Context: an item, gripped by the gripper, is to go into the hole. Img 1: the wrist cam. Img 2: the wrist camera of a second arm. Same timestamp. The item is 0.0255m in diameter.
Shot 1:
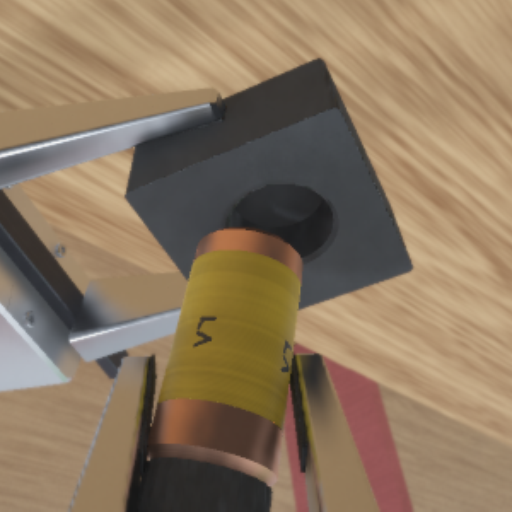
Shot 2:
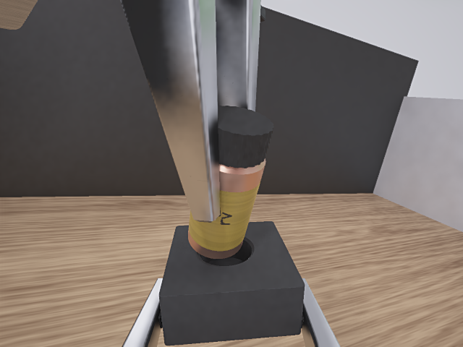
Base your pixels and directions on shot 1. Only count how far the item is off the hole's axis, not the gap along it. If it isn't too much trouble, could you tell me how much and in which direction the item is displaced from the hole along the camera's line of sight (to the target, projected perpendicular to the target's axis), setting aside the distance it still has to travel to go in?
2.4 mm toward the camera

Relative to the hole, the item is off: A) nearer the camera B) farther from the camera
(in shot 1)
A

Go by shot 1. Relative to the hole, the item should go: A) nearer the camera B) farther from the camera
B

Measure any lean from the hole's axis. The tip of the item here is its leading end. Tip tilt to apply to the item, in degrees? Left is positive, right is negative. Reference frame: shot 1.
+13.2°

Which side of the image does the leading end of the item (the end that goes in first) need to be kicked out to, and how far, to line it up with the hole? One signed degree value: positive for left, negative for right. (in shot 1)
13.2°

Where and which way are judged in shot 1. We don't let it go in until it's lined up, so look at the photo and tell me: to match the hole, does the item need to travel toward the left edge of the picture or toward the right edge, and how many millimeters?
Toward the right edge, 8.2 mm

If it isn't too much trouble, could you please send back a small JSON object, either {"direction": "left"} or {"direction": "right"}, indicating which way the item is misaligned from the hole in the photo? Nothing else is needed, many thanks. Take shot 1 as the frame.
{"direction": "left"}

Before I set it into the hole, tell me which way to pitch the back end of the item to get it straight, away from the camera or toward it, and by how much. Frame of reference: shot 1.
Toward the camera by 15.0°

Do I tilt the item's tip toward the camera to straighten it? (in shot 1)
No.

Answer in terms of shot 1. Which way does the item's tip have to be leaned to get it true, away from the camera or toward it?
Away
